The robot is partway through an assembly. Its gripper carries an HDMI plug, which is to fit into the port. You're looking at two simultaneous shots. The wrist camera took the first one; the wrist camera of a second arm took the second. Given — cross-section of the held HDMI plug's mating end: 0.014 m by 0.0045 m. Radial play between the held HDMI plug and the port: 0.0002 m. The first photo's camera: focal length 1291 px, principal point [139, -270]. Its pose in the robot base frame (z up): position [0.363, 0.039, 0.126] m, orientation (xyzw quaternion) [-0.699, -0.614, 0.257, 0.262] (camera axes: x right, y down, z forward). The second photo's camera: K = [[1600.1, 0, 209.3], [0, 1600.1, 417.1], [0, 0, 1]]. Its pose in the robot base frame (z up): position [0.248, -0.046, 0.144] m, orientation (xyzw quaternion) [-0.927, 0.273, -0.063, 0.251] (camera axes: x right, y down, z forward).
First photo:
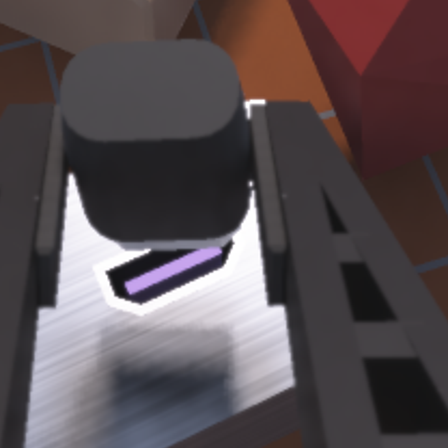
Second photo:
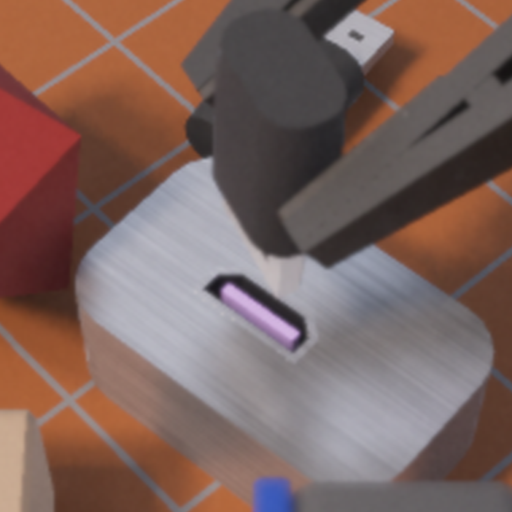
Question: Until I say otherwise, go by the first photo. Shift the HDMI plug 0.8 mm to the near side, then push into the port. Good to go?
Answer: No. That move goes the wrong way. Tilt the HDMI plug's tail end 3° right, pivoting on its leading end. Turn it 23° counterclockwise, as seen from its tail end. Move the HDMI plug 0.8 mm to the far side. Then push it straight in.
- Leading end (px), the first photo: [173, 228]
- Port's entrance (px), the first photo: [173, 265]
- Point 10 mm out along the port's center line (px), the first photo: [172, 228]
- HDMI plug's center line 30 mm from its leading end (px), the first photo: [150, 94]
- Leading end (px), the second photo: [266, 245]
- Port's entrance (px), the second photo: [260, 308]
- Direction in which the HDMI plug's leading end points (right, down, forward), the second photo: [-0.02, 0.47, 0.88]
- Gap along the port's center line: 12.1 mm
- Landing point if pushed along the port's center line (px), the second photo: [265, 304]
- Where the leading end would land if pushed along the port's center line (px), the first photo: [175, 272]
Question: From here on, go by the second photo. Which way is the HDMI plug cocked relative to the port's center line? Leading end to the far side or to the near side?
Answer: Far side
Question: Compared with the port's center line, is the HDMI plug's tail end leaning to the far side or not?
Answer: No
